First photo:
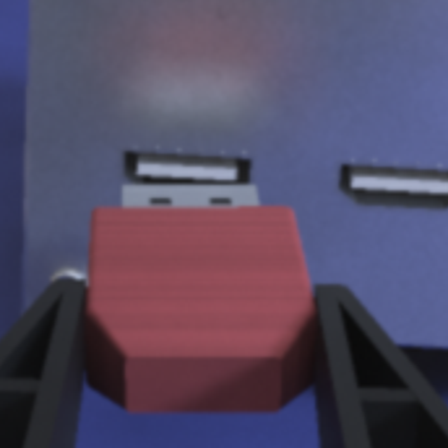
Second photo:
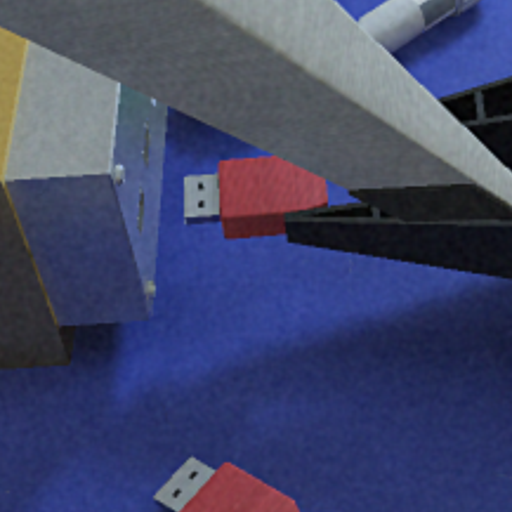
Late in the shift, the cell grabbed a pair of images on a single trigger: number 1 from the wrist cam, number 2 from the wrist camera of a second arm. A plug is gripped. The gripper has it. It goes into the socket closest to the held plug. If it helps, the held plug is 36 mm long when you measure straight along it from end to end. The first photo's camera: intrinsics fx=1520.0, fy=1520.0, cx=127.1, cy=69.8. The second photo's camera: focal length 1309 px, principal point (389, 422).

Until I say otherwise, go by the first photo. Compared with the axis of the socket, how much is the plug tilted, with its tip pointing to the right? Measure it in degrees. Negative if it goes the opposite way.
-2.8

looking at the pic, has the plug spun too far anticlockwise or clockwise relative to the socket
anticlockwise

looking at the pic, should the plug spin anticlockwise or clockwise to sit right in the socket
clockwise

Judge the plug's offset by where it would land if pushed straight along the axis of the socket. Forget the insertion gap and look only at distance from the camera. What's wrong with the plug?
Too close to the camera.

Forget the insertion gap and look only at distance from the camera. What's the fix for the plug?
Move it away from the camera.

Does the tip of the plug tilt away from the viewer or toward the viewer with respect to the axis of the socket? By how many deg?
1.3 degrees toward
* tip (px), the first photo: (188, 203)
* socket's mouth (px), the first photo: (186, 174)
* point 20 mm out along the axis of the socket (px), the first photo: (183, 251)
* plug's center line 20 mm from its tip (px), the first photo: (196, 295)
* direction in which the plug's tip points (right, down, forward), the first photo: [0.00, -0.35, 0.94]
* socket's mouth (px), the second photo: (141, 211)
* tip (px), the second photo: (185, 203)
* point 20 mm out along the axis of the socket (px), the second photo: (220, 206)
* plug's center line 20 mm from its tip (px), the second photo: (265, 196)
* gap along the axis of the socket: 11.3 mm
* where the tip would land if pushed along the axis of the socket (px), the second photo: (140, 206)
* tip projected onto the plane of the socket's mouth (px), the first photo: (190, 162)

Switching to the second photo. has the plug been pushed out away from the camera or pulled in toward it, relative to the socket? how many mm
pulled in toward the camera, 0.8 mm

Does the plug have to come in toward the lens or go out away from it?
out
